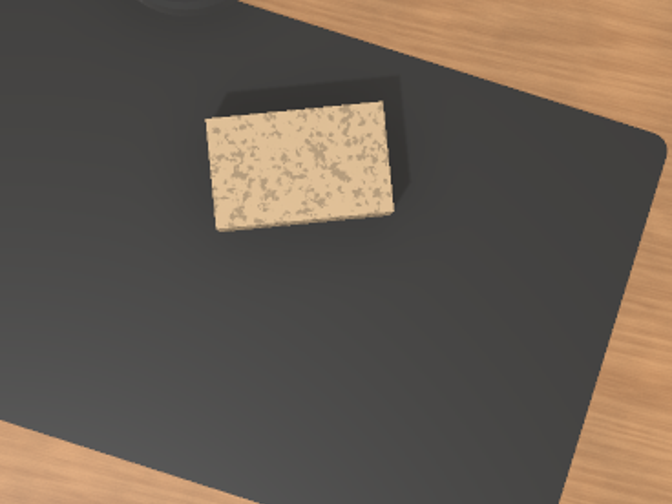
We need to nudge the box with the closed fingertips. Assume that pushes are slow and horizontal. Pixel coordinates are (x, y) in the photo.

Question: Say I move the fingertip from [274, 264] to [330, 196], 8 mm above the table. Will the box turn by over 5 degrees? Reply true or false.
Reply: true

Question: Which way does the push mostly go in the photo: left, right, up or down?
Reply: up
